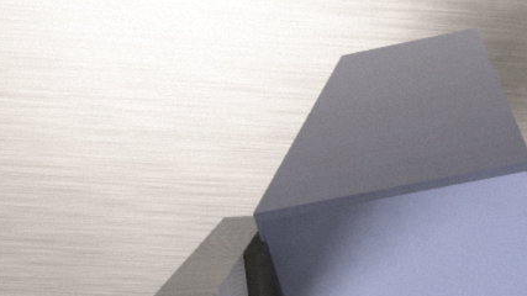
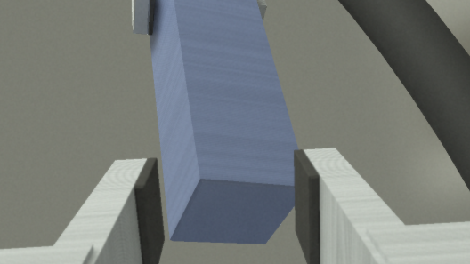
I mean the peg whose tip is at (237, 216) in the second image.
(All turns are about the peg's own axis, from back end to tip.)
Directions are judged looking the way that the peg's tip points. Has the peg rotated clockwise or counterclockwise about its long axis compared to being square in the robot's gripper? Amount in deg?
8.7 deg counterclockwise

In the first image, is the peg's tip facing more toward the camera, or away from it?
away
